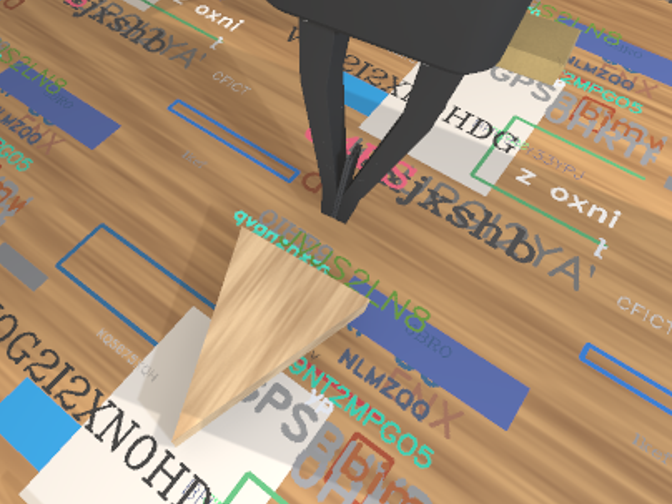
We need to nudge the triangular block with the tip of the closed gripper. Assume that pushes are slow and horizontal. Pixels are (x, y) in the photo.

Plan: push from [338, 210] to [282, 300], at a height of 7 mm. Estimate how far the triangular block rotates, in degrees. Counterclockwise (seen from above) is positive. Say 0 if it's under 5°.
0
